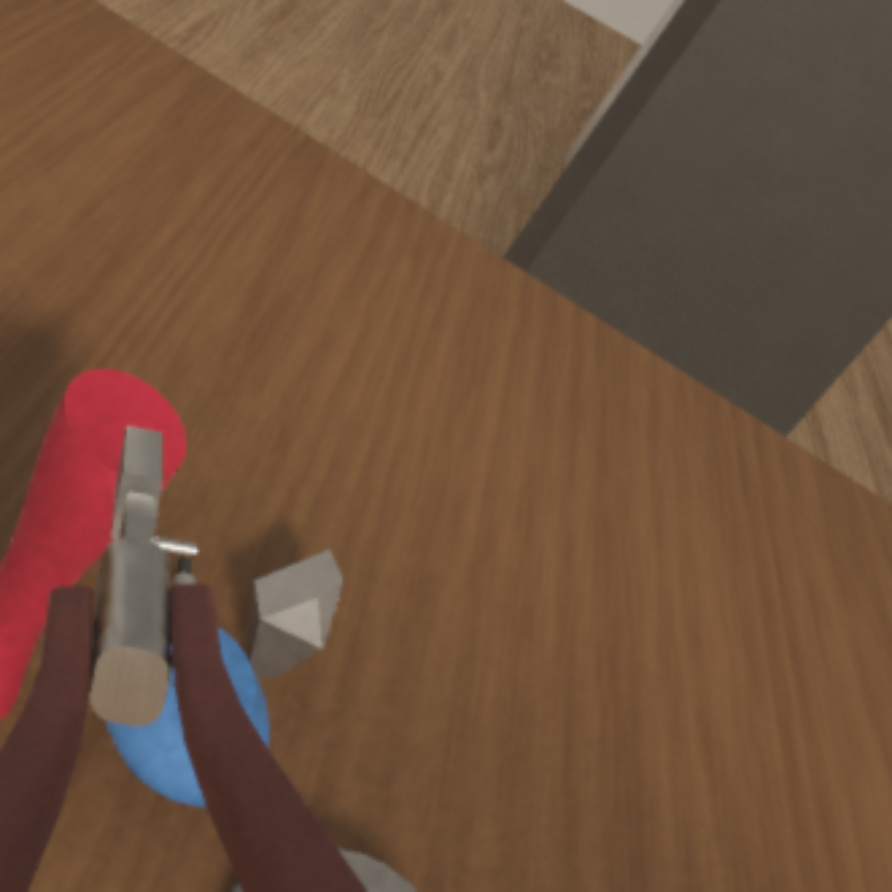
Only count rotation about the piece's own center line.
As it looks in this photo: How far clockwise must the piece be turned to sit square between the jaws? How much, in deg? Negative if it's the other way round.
-10
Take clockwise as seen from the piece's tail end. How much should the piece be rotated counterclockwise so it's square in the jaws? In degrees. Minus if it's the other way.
10
